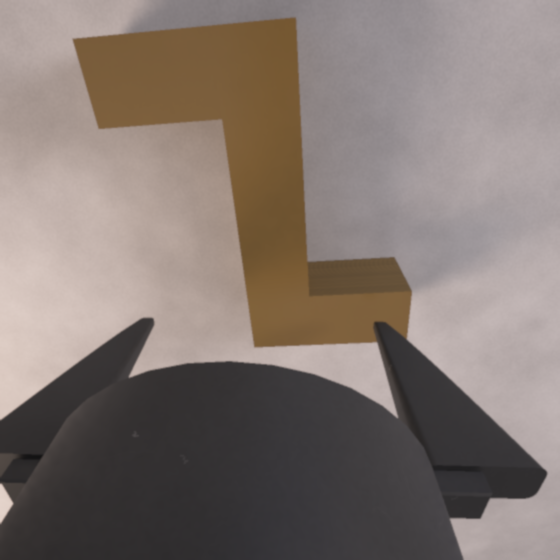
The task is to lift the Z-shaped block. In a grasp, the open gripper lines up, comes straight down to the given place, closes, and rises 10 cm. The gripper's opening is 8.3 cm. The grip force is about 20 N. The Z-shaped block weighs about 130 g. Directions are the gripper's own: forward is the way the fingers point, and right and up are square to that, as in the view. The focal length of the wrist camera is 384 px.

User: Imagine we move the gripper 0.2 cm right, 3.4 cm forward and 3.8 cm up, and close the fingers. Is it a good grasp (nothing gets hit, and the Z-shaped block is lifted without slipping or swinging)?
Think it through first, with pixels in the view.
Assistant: Open fingertips: [170, 197] and [374, 198]
Their height above the table: 0.7 cm
Way in: clear.
The fingers overlap it by 2.3 cm from their tips.
Width at the pads: 2.4 cm
Once gripped, the pads press on it about 5° from head-on.
Weight: about 130 g
Center of mass: [272, 204], 0.1 cm horizontally from the middle of where it's gripped
The pads can hold that.
Answer: Yes.
